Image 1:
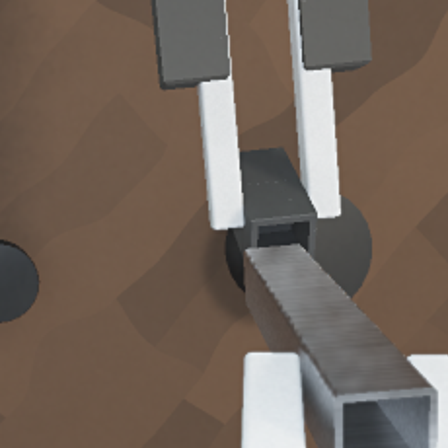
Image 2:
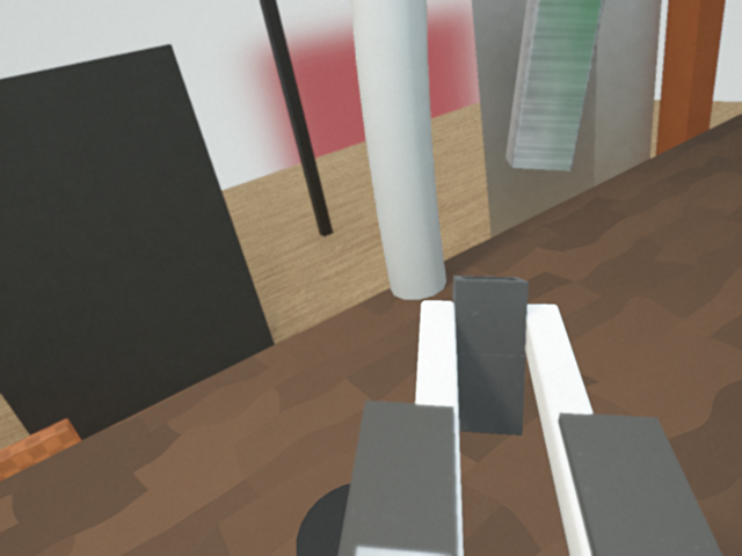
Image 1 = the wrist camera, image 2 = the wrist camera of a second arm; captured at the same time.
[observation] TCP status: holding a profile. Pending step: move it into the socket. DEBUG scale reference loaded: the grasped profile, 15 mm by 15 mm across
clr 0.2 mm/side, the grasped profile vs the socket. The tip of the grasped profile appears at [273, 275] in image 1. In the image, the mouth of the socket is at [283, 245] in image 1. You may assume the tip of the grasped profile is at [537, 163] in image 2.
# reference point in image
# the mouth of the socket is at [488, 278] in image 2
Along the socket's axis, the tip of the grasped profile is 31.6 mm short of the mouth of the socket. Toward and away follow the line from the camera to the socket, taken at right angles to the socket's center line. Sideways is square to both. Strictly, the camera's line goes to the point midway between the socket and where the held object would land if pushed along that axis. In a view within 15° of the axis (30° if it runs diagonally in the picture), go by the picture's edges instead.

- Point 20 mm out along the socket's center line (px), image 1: [299, 284]
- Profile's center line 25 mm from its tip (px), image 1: [292, 302]

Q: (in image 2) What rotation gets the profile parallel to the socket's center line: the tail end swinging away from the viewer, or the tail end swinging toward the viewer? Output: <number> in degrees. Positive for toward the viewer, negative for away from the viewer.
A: -20

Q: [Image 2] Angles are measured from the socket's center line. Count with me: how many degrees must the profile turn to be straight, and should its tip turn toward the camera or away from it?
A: 20 degrees, toward the camera.
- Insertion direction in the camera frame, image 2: [-0.02, 1.00, 0.06]
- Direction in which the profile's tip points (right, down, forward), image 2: [-0.03, 0.91, 0.41]
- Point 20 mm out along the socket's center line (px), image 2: [490, 210]

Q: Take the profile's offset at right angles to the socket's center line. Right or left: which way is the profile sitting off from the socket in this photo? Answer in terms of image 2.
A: right

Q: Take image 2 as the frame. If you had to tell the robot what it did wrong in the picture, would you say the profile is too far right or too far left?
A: I'd say it's too far right.

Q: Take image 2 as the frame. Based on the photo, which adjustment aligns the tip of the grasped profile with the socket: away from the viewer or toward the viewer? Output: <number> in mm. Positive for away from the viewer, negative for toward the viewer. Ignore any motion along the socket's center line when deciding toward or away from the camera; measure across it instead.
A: 11

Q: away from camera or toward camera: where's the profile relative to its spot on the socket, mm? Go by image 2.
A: toward camera, 11 mm
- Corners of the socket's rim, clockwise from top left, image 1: [257, 226], [310, 220], [307, 264], [256, 270]
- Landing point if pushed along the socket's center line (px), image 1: [248, 212]

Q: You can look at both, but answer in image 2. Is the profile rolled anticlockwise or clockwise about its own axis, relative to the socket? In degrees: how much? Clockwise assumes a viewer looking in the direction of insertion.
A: 0 degrees
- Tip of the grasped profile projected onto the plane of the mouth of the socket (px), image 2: [532, 281]

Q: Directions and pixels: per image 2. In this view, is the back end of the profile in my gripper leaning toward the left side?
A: No

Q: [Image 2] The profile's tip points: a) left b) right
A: a
